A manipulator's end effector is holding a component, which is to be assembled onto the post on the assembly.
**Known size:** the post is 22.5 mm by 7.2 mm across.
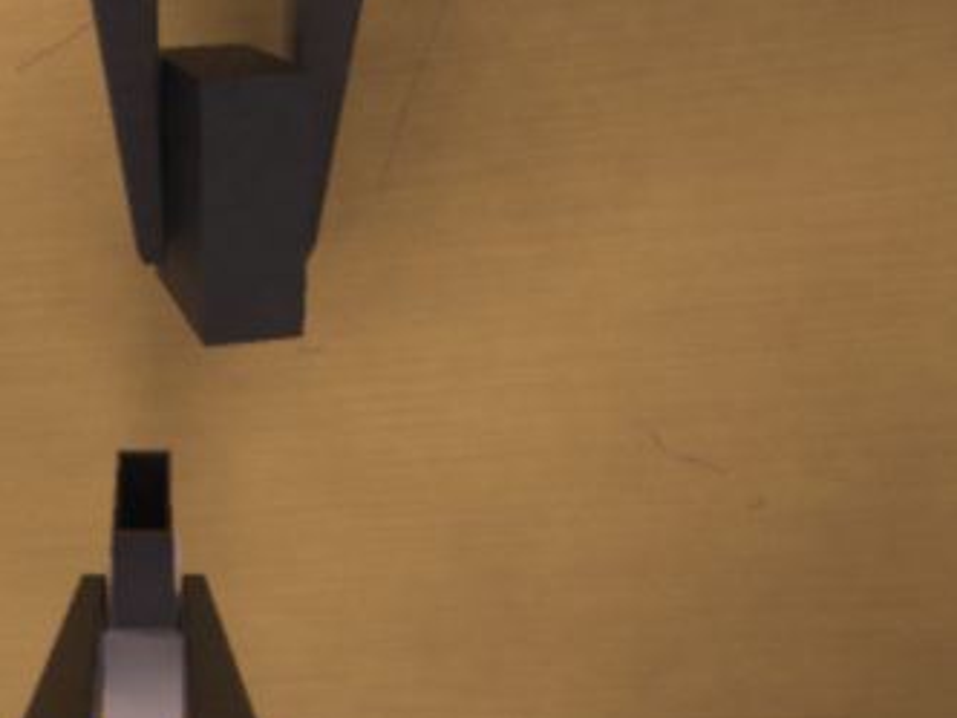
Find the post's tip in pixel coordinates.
(143, 489)
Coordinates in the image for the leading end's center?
(223, 304)
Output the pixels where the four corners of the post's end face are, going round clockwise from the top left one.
(117, 450), (170, 450), (172, 535), (111, 535)
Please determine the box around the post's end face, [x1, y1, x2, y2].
[111, 450, 172, 535]
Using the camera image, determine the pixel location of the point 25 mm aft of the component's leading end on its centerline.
(224, 62)
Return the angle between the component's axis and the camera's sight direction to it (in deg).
72 deg
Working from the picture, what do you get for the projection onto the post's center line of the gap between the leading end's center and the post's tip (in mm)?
22 mm
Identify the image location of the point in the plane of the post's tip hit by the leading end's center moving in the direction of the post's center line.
(217, 476)
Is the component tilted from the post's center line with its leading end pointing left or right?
Right
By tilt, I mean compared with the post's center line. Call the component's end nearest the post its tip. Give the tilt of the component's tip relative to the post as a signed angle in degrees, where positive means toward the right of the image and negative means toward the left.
+2°
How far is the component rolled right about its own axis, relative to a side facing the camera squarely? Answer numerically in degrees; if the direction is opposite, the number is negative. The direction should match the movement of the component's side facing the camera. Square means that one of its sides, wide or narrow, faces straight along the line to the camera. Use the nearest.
14
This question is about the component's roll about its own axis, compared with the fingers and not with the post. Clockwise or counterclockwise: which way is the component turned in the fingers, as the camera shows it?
counterclockwise
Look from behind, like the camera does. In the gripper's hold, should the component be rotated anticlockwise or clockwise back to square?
It should be rotated clockwise by 11 degrees.
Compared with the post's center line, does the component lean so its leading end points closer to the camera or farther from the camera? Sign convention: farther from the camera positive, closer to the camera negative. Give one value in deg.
0
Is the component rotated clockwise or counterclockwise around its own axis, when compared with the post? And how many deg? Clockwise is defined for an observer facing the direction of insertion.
Counterclockwise, 11 deg
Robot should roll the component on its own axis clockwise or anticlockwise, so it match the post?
clockwise
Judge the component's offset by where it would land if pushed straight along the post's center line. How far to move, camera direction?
4 mm toward the camera.
